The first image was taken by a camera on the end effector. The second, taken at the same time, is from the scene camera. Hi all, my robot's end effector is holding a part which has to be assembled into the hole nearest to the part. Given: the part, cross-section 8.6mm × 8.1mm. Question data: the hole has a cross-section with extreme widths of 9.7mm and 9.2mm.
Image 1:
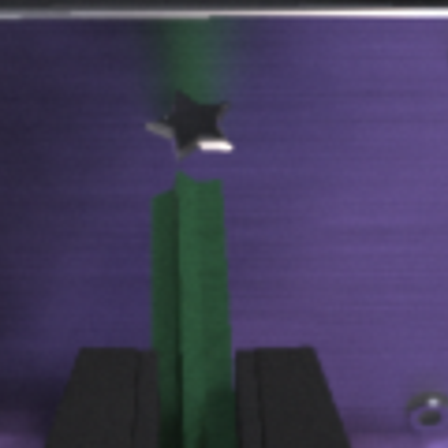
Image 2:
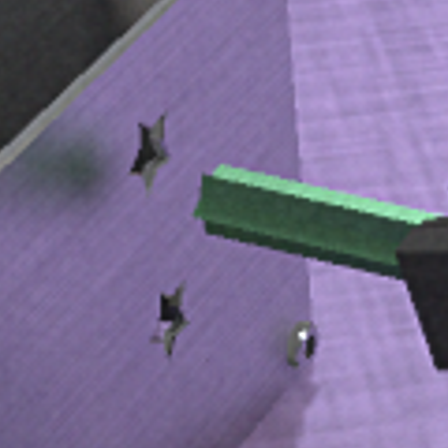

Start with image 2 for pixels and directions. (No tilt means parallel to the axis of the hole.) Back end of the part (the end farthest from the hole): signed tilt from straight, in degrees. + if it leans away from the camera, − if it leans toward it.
2°
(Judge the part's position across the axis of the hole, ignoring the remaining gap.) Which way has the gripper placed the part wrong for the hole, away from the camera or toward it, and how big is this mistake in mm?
Away from the camera, 2 mm.
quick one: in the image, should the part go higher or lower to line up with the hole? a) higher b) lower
a
